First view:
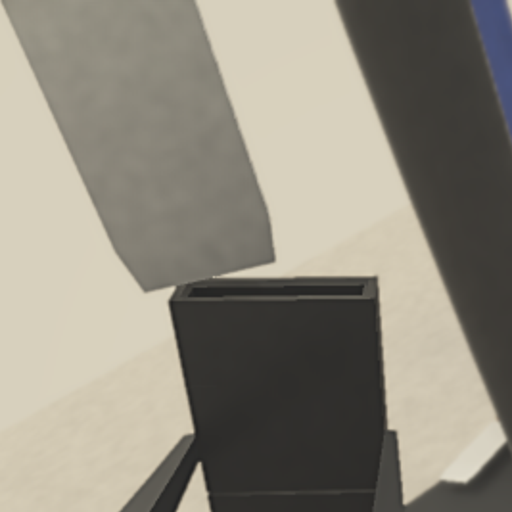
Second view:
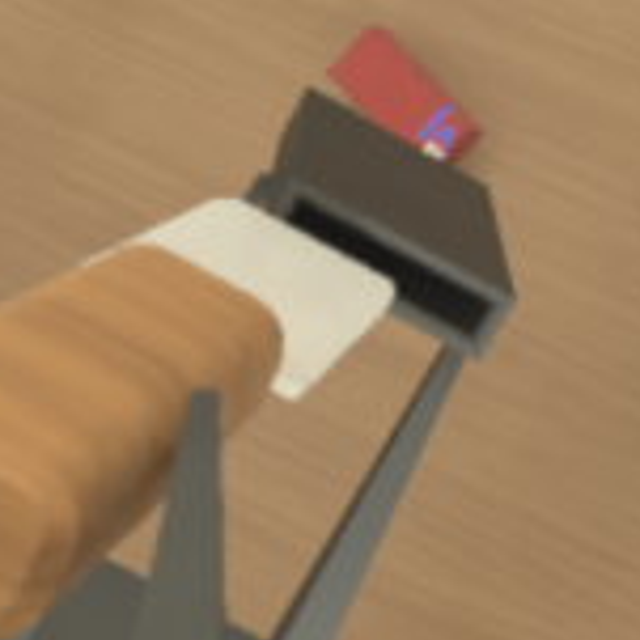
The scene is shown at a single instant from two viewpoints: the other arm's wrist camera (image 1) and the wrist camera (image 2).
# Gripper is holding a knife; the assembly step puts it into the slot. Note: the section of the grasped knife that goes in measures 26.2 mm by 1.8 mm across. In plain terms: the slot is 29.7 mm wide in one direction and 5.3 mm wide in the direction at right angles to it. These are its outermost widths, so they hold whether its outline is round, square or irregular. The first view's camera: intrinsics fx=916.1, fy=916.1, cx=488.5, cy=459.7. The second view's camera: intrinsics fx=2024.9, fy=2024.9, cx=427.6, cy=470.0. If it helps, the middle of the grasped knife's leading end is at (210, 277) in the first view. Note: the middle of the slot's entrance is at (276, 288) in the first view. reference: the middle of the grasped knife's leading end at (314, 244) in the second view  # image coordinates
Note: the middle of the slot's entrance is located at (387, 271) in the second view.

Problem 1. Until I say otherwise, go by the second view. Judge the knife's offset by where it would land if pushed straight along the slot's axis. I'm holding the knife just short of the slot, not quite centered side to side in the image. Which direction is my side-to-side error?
Leftward.

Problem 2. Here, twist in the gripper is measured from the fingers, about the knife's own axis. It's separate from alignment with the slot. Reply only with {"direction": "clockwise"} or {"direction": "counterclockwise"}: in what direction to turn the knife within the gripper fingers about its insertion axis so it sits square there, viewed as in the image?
{"direction": "counterclockwise"}

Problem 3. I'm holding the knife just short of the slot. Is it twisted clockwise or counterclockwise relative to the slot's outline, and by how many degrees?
Counterclockwise, 3 degrees.

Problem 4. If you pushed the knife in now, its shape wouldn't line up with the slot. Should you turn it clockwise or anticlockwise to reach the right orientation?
Turn it clockwise.

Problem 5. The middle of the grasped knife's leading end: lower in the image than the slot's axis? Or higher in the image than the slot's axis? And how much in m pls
Higher, 0.0044 m

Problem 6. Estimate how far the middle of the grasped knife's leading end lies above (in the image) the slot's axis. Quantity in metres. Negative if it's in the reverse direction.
0.0044

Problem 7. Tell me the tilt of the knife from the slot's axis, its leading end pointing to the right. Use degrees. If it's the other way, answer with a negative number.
10

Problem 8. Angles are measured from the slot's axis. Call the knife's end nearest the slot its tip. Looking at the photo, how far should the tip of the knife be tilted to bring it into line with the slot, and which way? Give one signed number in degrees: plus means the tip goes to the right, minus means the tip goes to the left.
-10°

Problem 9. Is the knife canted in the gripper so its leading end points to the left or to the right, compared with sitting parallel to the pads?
Right

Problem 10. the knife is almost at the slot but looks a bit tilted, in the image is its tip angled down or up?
its tip is angled down.
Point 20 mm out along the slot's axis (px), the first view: (260, 170)
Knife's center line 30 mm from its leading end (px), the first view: (137, 94)
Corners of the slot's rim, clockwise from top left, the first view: (192, 283), (363, 280), (361, 293), (185, 295)
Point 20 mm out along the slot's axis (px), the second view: (388, 311)
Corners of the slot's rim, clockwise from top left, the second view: (299, 200), (492, 306), (472, 339), (280, 234)
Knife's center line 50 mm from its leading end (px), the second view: (219, 310)
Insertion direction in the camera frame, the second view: [-0.03, -0.35, 0.94]
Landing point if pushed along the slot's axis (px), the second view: (315, 239)
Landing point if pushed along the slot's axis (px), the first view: (212, 291)

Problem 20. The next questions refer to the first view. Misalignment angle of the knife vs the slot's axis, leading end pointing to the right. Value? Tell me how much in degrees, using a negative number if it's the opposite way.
12

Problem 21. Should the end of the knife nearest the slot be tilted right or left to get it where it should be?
left
